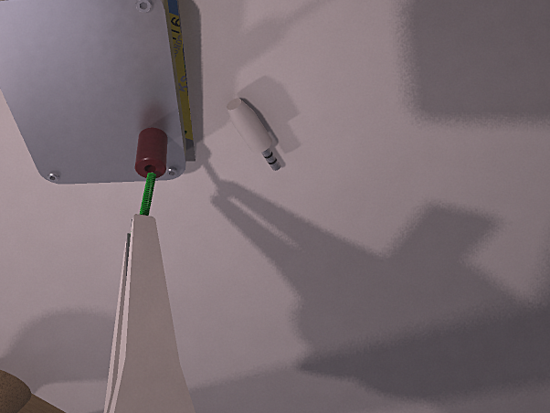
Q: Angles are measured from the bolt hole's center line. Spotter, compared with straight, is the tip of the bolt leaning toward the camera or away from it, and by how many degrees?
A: Toward the camera, 10°
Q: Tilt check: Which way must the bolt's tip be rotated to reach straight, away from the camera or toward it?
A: The tip must be rotated 10° away from the camera.
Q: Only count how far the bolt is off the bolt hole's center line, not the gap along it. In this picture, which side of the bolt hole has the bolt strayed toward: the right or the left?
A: It has strayed toward the right.
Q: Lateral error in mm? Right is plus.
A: 1 mm
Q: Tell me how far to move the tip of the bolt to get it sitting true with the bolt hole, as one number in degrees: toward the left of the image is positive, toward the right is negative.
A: 6°
